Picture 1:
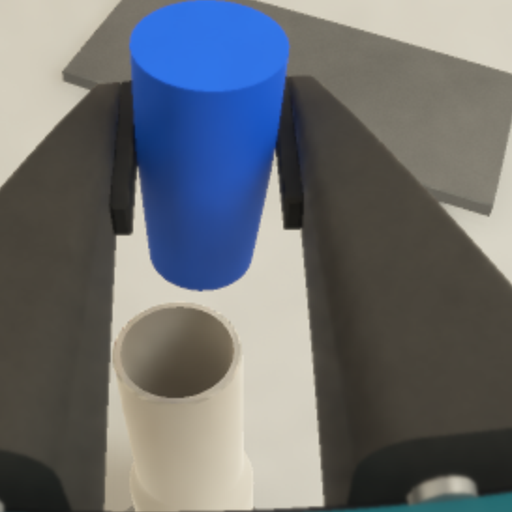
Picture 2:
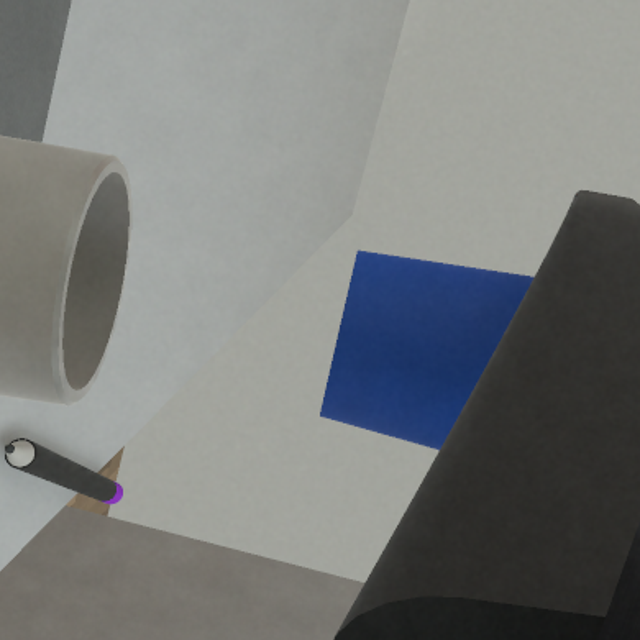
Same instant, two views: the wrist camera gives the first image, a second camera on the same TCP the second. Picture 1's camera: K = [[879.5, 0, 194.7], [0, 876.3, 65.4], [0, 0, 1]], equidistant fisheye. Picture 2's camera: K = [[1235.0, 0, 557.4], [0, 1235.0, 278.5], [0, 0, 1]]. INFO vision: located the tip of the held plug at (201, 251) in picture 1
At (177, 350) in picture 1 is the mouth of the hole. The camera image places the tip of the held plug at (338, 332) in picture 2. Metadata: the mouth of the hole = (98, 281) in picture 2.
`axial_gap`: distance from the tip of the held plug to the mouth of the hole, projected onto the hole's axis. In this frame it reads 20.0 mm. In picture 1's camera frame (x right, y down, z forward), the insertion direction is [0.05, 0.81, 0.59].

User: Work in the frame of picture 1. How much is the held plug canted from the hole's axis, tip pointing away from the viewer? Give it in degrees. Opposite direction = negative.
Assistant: 0
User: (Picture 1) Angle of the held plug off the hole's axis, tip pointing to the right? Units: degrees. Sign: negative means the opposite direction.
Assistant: -4
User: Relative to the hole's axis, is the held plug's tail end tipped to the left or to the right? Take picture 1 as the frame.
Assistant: Right
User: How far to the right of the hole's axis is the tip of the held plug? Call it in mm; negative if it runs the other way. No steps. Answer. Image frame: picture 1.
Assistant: 5.0
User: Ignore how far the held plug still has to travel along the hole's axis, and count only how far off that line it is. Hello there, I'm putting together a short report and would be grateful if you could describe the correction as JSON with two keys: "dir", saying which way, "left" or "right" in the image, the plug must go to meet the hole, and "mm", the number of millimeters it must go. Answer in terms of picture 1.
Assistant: {"dir": "left", "mm": 5.0}
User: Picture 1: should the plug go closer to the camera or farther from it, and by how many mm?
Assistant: closer to the camera, 3.6 mm
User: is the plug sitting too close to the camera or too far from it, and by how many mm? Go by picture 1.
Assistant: too far from the camera, 3.6 mm
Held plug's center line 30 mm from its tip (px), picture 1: (207, 93)
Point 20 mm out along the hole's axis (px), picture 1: (168, 272)
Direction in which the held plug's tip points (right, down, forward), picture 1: [-0.02, 0.80, 0.59]
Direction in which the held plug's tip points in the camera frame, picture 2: [-0.96, -0.22, -0.16]
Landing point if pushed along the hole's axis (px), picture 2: (112, 296)
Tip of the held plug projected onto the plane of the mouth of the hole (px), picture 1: (206, 330)
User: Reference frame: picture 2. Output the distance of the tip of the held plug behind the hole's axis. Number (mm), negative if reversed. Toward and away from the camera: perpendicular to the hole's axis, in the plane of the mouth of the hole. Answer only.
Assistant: 6.1
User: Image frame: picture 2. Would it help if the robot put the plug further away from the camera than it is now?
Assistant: No
